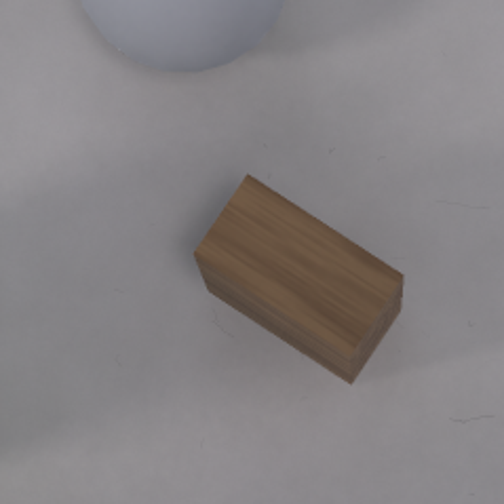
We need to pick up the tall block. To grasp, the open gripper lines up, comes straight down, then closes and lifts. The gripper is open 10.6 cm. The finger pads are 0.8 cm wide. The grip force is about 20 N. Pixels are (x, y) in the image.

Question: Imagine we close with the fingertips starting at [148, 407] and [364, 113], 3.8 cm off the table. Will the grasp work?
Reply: Yes.
